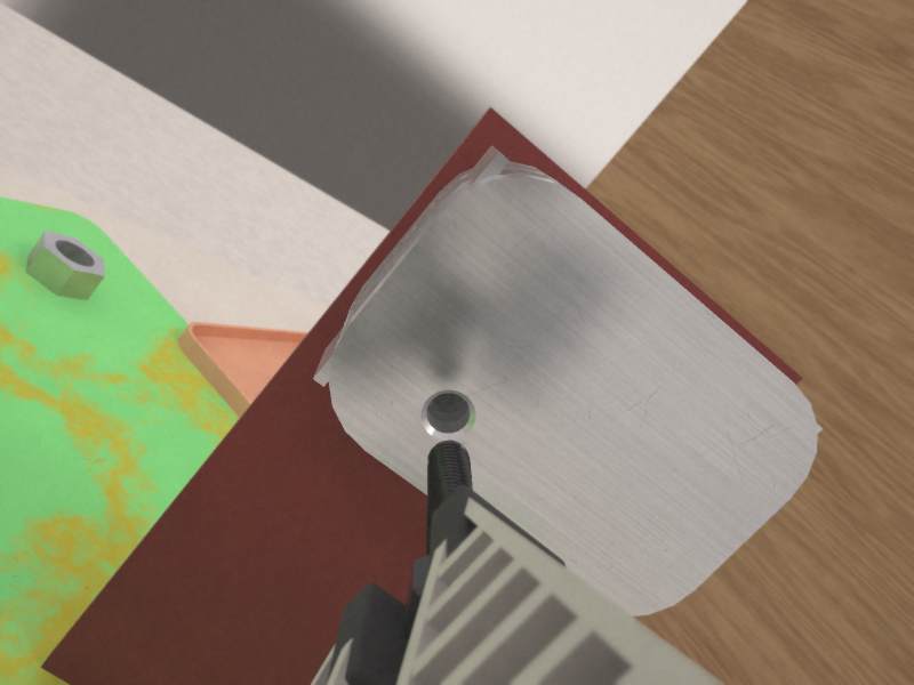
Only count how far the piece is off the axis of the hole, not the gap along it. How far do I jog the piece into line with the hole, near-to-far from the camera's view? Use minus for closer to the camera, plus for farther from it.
+1.7 mm
